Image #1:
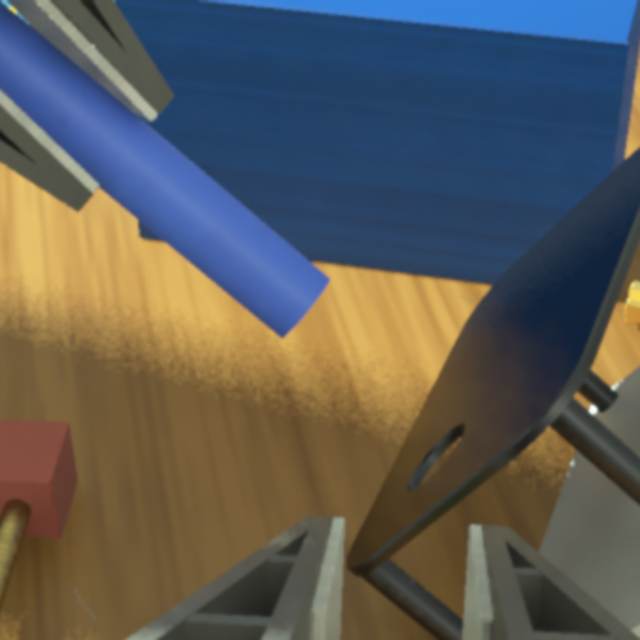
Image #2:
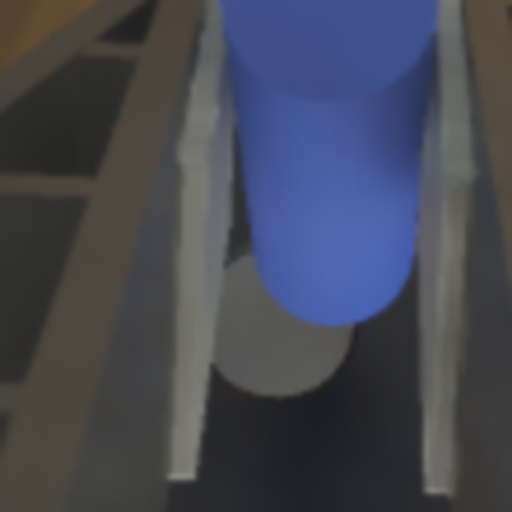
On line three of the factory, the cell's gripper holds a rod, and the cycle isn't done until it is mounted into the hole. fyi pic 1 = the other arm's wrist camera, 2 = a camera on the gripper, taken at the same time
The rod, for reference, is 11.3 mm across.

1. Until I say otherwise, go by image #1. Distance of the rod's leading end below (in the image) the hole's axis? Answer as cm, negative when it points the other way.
-0.41

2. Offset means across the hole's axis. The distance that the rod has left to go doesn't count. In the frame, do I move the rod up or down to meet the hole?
down

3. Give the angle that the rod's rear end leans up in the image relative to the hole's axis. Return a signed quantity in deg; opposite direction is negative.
-1.0

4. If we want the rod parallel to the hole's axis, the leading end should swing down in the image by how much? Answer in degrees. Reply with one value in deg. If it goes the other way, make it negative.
1.0
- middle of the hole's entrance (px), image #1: (436, 456)
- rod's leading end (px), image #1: (305, 308)
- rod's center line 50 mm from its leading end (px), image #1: (30, 78)
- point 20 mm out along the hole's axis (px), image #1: (336, 371)
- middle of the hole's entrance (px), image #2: (276, 319)
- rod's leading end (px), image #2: (333, 246)
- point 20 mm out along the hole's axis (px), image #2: (275, 271)
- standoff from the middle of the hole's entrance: 2.94 cm
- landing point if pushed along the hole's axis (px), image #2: (328, 320)
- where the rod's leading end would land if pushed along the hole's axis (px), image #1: (452, 435)
